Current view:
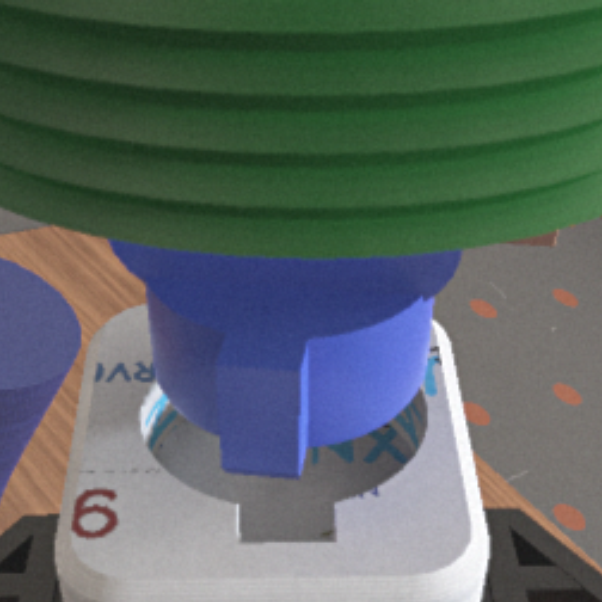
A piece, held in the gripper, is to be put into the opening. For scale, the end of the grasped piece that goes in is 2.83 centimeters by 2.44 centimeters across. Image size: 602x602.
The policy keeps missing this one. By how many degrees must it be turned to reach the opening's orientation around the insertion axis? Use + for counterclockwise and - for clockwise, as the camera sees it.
9.5°

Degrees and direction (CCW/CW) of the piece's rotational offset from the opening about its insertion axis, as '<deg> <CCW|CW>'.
9.5 CW

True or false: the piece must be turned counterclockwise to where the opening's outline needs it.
True

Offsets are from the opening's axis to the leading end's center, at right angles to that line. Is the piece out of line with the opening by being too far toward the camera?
No

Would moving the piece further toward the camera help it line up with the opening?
Yes

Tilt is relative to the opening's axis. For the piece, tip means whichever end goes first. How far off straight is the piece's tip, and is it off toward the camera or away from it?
1.9°, toward the camera

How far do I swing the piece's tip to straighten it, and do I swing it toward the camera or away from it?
1.9°, away from the camera
